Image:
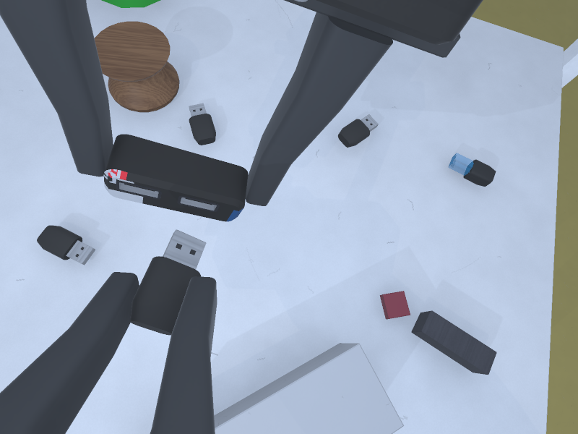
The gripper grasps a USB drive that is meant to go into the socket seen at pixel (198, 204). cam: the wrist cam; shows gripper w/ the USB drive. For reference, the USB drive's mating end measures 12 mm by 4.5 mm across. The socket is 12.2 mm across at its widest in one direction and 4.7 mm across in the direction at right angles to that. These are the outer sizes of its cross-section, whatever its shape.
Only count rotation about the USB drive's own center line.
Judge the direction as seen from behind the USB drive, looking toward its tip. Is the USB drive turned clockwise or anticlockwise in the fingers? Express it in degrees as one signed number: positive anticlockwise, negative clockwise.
-27
